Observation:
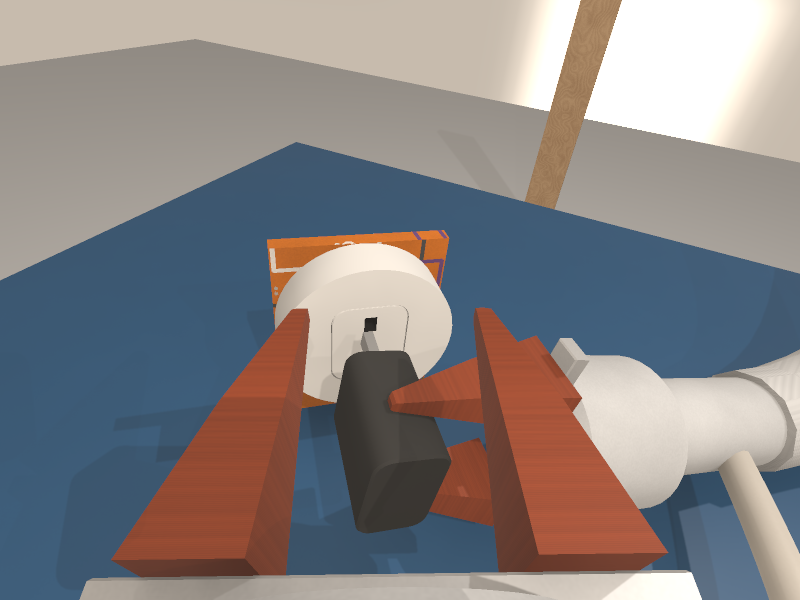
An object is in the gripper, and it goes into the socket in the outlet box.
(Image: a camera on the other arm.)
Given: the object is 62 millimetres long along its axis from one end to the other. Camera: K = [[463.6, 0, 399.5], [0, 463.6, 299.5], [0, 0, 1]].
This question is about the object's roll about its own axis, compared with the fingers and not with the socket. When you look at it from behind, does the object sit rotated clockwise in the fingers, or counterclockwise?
counterclockwise
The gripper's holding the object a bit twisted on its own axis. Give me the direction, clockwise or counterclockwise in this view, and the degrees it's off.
Counterclockwise, 3°
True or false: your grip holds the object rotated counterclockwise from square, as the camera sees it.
True
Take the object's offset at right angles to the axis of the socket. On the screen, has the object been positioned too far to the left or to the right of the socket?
It has been positioned too far to the left.
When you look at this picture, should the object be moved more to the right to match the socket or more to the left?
right
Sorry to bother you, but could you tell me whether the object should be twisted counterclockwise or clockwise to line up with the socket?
Counterclockwise
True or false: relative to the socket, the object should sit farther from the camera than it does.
True
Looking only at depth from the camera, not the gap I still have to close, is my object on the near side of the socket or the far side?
It's on the near side.
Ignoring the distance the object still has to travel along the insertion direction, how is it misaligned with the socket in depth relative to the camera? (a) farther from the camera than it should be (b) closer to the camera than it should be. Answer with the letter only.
b
